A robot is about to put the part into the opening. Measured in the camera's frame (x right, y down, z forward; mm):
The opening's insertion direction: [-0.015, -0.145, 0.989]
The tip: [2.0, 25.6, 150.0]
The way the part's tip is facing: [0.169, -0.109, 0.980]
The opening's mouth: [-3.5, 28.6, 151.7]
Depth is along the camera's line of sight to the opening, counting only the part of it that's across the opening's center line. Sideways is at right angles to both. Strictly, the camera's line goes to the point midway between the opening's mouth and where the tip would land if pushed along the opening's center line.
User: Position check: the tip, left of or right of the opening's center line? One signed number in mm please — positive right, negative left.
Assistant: +5.5
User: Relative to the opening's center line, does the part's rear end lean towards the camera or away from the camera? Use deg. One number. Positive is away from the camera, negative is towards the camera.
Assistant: -2
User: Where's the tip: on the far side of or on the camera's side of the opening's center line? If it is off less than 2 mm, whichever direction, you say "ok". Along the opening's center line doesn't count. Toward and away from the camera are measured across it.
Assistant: camera's side
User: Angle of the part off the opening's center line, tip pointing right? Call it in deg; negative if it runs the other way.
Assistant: +11
